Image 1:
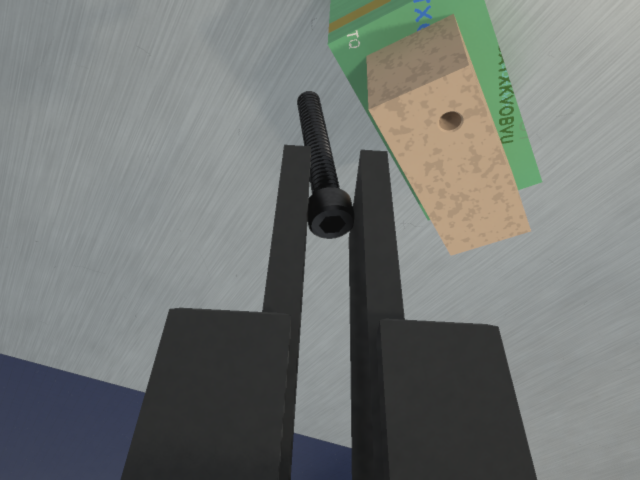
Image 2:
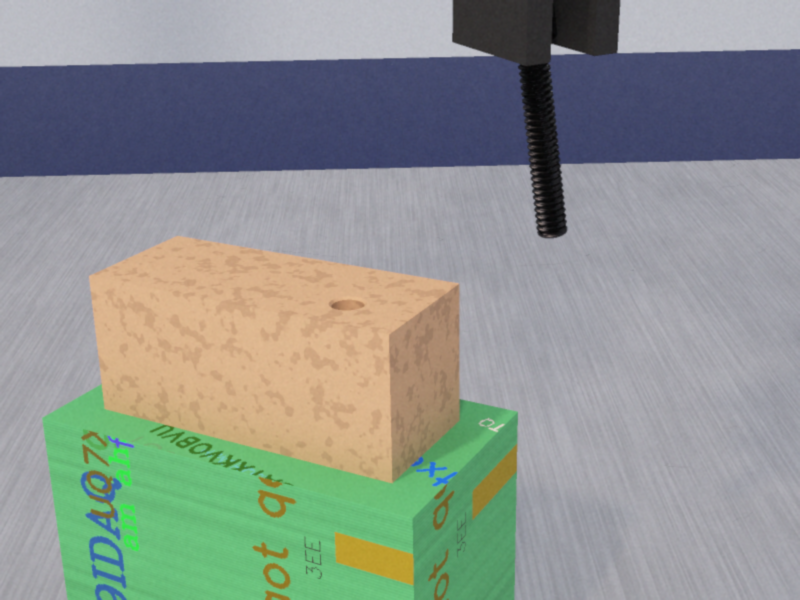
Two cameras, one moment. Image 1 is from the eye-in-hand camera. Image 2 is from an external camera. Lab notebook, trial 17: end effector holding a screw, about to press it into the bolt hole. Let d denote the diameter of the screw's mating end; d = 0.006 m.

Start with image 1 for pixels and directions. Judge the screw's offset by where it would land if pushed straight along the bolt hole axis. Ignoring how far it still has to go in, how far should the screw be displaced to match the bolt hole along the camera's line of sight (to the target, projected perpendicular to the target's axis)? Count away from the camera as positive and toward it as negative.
+17.4 mm
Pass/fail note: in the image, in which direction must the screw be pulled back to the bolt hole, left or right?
Right
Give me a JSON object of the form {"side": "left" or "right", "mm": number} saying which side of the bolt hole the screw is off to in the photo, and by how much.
{"side": "left", "mm": 36.5}
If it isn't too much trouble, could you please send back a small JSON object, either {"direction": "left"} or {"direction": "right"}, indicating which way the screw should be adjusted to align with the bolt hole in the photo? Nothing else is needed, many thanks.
{"direction": "right"}
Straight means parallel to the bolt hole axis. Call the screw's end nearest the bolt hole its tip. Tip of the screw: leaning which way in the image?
Left
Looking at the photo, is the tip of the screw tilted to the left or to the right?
To the left.
